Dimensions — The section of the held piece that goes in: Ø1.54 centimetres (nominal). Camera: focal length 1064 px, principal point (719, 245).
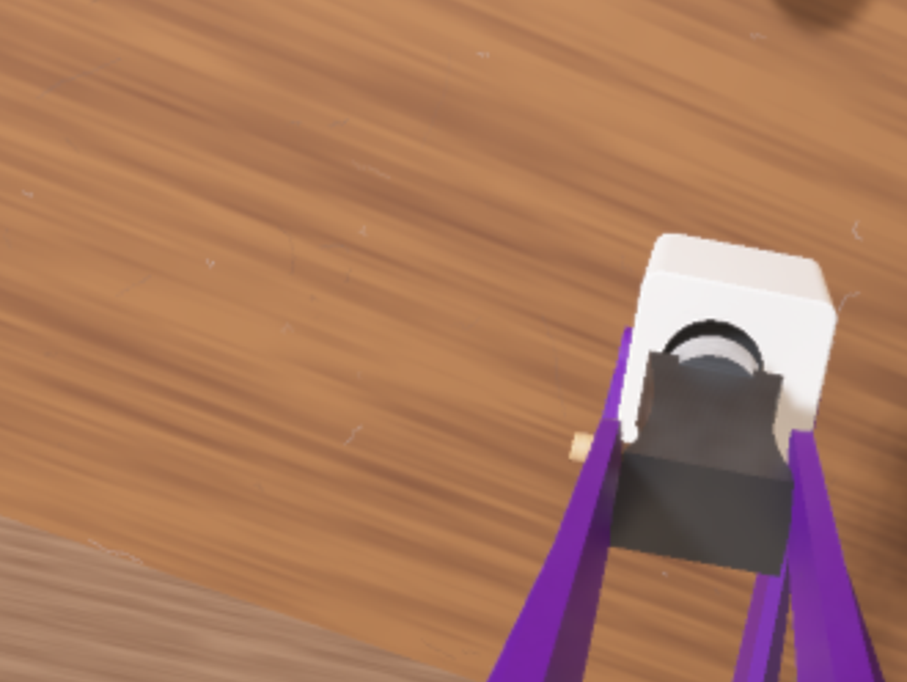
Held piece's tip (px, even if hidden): (710, 384)
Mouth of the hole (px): (711, 370)
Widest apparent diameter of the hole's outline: 106 px
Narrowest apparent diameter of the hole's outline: 100 px
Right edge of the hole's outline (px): (764, 373)
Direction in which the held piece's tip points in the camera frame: [0.01, -0.21, 0.98]
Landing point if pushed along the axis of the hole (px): (711, 367)
